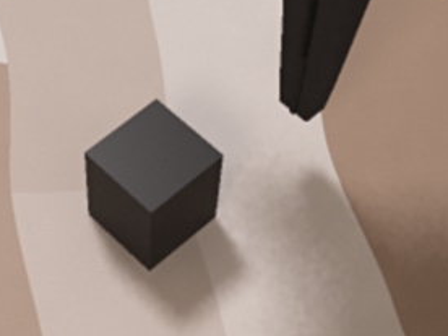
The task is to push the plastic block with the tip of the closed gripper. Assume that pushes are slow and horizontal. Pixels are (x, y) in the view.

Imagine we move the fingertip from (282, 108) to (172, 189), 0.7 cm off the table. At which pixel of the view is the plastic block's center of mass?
(152, 186)

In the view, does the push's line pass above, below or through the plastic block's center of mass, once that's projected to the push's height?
Through it

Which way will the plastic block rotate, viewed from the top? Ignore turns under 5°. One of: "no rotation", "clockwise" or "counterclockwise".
no rotation
